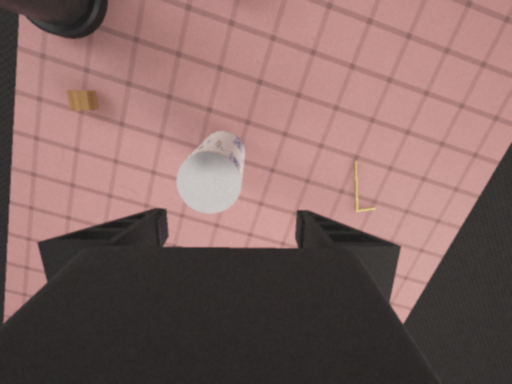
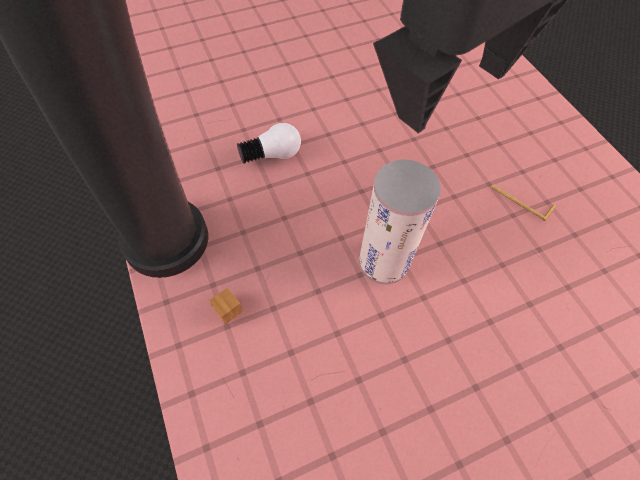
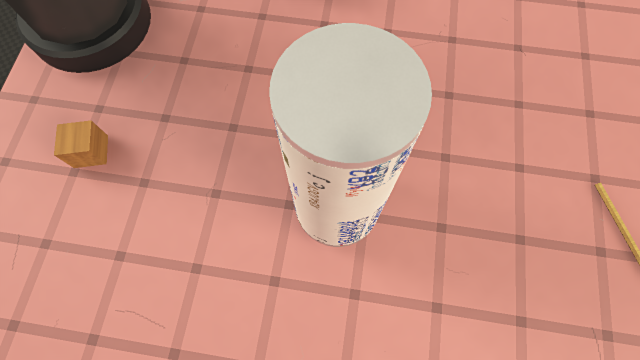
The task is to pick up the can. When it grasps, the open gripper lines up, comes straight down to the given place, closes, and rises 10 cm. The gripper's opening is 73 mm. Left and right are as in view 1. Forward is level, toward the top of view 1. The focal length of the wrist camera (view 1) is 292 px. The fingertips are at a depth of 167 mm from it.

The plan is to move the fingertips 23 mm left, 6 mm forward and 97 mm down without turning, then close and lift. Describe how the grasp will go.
It's held firmly, and lifts cleanly.

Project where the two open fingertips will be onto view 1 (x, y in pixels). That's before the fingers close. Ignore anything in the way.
[170, 169] and [253, 171]

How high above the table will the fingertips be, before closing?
114 mm
